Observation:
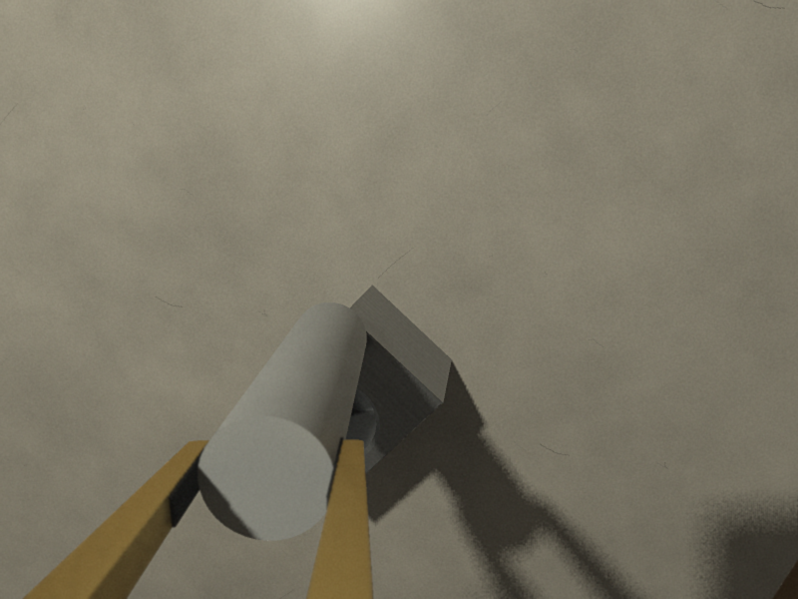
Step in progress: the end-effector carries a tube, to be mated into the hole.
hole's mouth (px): x=336, y=422
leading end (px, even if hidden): x=330, y=336
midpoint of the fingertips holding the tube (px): x=278, y=450
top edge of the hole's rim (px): x=335, y=385
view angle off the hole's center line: 30°
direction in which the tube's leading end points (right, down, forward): [0.01, -0.21, 0.98]
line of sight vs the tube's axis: 18°
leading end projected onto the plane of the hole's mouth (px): x=335, y=331
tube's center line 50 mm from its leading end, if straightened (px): x=273, y=399
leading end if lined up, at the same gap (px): x=332, y=429
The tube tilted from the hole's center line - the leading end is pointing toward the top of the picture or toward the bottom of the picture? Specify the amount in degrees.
down, 1°
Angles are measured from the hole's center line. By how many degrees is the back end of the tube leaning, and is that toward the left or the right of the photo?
9°, toward the right.
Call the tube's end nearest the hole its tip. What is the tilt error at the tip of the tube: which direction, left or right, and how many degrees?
Left, 9°
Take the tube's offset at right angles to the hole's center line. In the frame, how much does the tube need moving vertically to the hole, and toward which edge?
33 mm, toward the bottom edge
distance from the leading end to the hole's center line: 33 mm
